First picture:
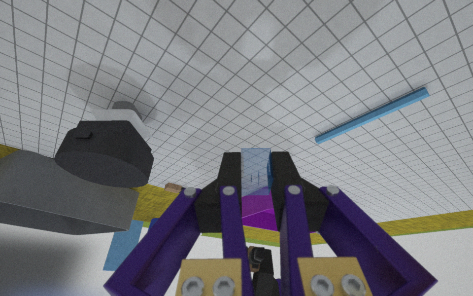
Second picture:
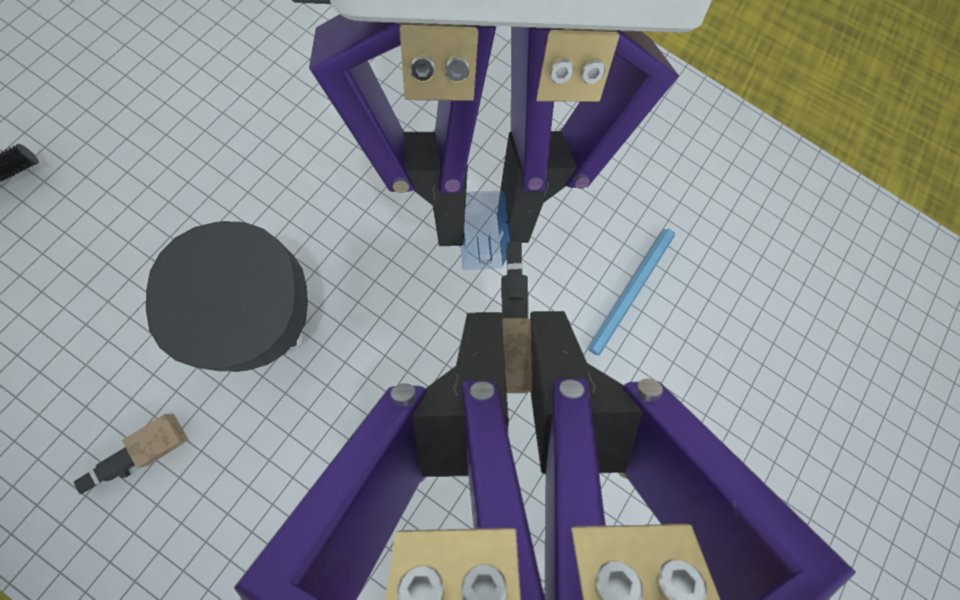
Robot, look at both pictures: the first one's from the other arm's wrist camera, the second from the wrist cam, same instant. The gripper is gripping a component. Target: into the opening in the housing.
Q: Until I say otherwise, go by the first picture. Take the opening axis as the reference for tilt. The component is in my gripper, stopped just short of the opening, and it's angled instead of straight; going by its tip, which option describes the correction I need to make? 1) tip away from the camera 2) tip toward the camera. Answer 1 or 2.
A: 2
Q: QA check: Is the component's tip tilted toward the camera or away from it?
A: The tip is tilted 2° away from the camera.
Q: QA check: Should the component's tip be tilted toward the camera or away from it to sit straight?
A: The tip should be tilted 2° toward the camera.
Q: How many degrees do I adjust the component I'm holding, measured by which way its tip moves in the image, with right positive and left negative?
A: -5°
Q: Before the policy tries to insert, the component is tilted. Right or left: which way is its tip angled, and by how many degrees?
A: Right, 5 degrees
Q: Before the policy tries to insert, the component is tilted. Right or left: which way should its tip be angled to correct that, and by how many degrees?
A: Left, 5 degrees
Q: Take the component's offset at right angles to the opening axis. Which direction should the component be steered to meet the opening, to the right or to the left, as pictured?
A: It should be steered to the left.
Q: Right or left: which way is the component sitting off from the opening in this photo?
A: right
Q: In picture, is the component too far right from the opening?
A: Yes
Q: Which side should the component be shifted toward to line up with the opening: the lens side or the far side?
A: the far side
